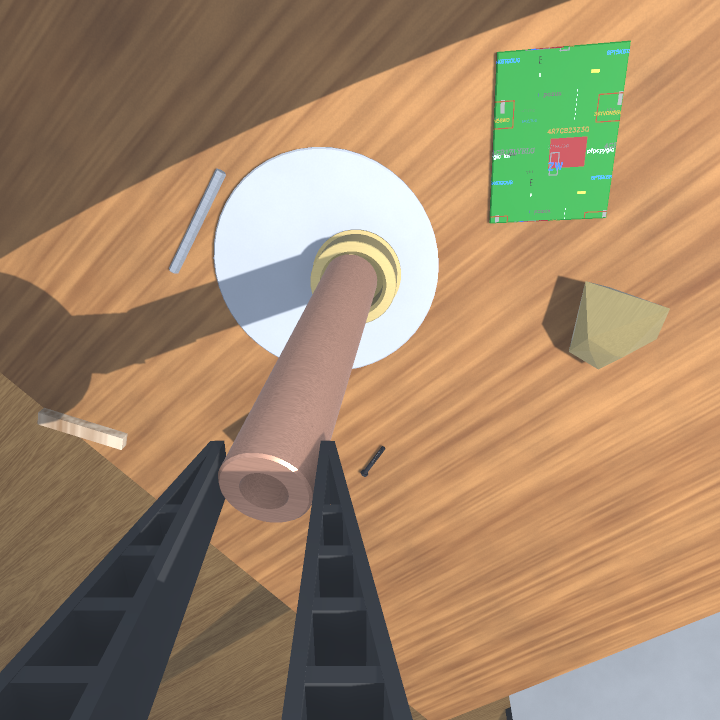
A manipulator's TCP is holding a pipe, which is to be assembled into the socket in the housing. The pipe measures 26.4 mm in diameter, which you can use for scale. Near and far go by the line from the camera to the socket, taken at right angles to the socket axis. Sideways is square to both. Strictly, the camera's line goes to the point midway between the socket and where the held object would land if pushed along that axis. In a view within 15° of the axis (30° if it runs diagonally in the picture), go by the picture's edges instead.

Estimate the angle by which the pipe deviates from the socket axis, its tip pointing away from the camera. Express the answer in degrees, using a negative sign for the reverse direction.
-8
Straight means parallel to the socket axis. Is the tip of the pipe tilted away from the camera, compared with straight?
No
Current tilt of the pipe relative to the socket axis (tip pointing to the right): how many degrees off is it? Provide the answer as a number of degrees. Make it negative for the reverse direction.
0
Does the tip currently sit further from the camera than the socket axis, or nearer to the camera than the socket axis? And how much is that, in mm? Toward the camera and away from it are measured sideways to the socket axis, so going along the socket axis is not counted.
3.5 mm nearer
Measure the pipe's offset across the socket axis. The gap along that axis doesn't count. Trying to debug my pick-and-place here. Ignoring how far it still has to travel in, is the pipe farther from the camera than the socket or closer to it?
Closer
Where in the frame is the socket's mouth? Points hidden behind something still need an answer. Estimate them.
[352, 284]
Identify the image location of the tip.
[350, 279]
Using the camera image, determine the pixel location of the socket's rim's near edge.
[363, 257]
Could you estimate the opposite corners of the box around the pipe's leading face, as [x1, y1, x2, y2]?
[324, 254, 377, 303]
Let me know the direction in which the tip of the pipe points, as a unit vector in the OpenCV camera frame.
[0.15, -0.54, 0.83]
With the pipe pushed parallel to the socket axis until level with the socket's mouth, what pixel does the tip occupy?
[351, 277]
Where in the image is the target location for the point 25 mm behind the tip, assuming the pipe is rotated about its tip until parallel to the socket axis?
[344, 295]
